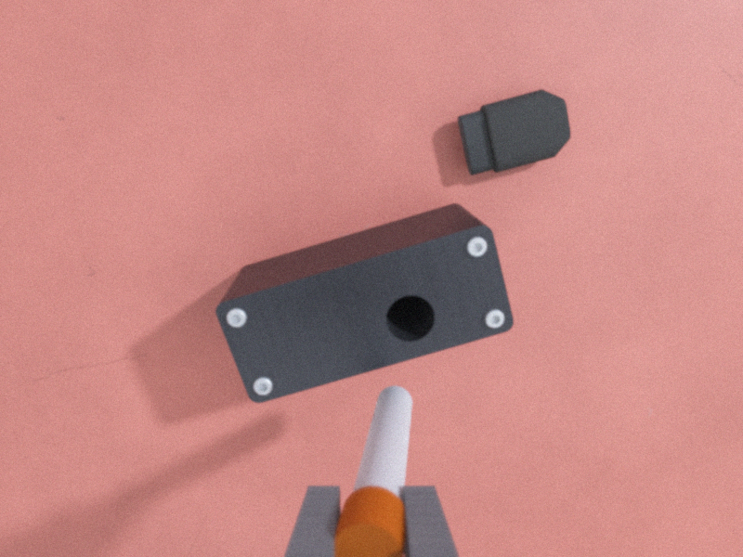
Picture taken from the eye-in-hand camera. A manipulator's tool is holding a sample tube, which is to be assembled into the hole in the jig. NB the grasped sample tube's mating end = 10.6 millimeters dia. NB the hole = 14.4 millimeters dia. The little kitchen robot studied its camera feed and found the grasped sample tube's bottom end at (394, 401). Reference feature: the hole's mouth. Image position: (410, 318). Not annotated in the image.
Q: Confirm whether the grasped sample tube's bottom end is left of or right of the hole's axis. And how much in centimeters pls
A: 1.0 cm left
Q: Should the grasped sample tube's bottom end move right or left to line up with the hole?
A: right
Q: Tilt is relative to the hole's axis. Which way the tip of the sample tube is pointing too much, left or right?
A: It points too much to the right.
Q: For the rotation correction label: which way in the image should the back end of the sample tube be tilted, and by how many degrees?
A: Right, 7°
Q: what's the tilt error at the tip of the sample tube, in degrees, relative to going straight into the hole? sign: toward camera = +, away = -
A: -9°
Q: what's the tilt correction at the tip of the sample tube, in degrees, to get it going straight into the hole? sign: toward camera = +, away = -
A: +9°
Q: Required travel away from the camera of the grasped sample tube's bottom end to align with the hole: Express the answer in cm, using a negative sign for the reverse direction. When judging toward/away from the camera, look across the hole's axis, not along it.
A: -2.4
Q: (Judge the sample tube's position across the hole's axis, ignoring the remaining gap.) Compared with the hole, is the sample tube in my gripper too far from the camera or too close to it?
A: It's too far from the camera.
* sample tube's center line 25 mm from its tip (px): (388, 435)
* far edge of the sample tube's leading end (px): (398, 416)
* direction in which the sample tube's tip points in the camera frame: [0.10, -0.15, 0.98]
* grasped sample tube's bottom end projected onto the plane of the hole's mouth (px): (394, 399)
